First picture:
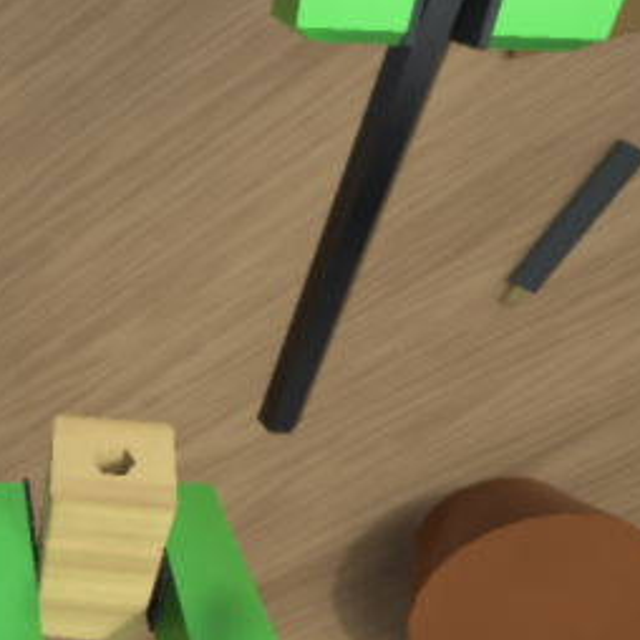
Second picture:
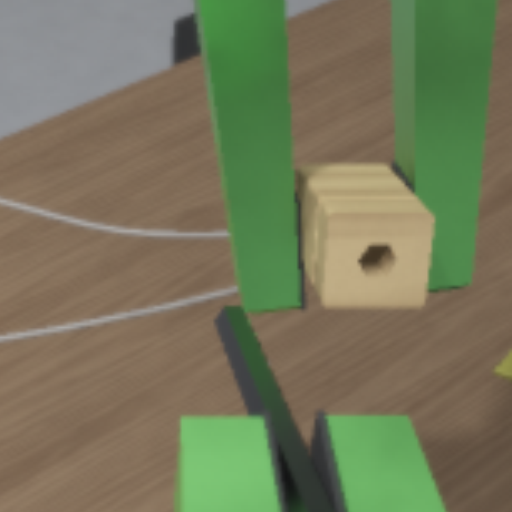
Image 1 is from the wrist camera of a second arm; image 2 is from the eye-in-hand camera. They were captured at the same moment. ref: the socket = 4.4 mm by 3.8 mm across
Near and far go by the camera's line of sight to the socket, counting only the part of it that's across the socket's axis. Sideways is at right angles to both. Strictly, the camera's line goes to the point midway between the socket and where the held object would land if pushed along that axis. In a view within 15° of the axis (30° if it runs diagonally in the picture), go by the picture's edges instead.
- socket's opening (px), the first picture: [113, 460]
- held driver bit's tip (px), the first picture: [277, 421]
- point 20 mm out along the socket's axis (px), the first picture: [148, 292]
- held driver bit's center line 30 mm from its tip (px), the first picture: [378, 152]
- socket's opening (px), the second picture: [377, 261]
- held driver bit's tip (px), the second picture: [231, 320]
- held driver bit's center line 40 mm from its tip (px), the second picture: [288, 458]
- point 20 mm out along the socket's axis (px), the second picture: [419, 321]
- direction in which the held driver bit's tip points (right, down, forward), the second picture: [-0.02, -0.38, 0.92]
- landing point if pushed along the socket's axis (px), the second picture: [231, 320]
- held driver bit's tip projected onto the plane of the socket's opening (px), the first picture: [276, 423]
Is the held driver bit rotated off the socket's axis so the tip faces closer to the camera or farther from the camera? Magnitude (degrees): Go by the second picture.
farther, 2°
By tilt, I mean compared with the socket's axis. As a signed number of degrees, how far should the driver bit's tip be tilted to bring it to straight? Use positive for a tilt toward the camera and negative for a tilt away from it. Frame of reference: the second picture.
+2°
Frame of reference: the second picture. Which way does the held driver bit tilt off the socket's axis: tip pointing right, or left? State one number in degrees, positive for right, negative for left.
-1
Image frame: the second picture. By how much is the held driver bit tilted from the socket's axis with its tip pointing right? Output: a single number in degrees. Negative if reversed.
-1
